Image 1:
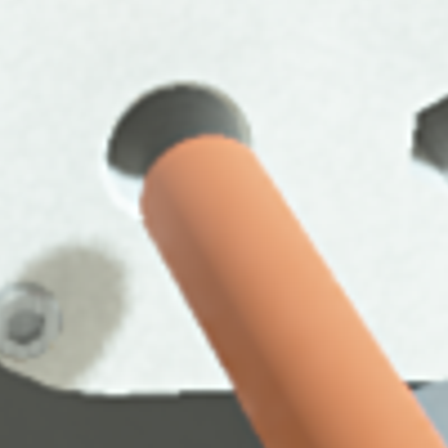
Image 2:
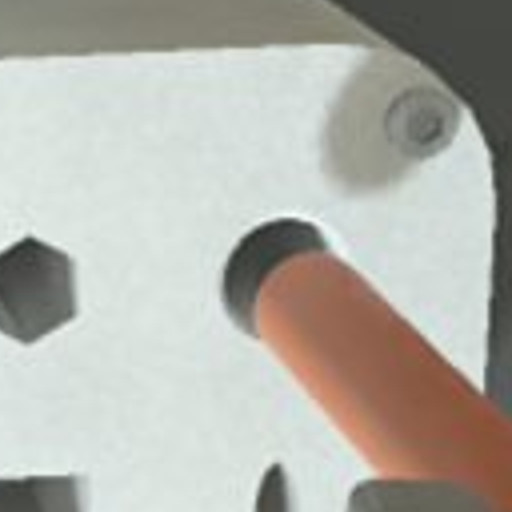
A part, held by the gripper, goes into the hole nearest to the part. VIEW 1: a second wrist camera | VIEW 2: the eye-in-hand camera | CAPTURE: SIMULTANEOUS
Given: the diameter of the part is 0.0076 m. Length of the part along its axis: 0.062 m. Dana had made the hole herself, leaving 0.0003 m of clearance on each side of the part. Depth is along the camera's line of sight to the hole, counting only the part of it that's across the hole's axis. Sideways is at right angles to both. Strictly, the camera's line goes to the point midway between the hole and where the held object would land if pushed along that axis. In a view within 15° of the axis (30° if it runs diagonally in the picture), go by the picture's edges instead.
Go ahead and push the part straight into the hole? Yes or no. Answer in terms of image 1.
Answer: Yes. It's lined up and straight, so slide it straight in.
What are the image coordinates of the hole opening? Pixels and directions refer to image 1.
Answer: (175, 153)
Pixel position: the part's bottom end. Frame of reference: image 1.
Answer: (201, 192)
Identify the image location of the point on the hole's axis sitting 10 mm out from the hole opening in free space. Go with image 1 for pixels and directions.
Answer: (213, 217)
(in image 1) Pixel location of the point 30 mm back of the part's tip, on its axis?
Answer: (333, 413)
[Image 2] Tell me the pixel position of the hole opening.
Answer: (284, 278)
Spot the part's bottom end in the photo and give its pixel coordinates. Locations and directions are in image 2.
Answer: (308, 305)
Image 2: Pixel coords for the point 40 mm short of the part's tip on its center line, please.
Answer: (485, 493)
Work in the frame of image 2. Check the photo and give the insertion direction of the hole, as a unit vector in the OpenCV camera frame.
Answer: [-0.04, -0.35, 0.94]
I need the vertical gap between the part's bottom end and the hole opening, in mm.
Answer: 6.6 mm
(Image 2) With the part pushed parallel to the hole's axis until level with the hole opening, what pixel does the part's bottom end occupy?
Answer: (284, 280)
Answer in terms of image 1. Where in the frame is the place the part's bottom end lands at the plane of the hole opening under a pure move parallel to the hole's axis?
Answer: (176, 150)
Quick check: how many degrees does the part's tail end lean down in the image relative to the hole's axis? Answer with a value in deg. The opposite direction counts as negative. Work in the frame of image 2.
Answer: 0
